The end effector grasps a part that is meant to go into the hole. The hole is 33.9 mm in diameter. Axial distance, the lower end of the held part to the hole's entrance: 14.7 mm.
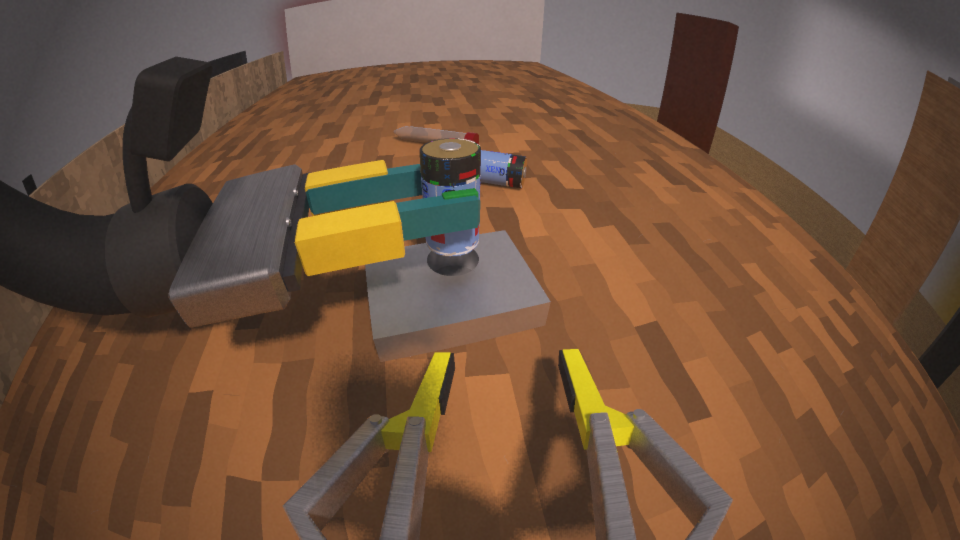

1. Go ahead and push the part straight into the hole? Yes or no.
Yes. It's lined up and straight, so slide it straight in.
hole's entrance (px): [452, 258]
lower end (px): [452, 240]
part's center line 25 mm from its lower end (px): [451, 205]
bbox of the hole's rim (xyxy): [426, 243, 478, 275]
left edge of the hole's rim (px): [426, 259]
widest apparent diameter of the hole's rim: 52 px
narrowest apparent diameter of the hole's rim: 32 px
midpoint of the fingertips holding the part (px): [466, 190]
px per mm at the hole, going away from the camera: 1.0
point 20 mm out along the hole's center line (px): [452, 233]
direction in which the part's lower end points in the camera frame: [-0.02, 0.76, 0.64]
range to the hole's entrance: 23.1 cm
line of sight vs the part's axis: 55°
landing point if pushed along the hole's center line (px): [452, 258]
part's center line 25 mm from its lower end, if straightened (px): [451, 205]
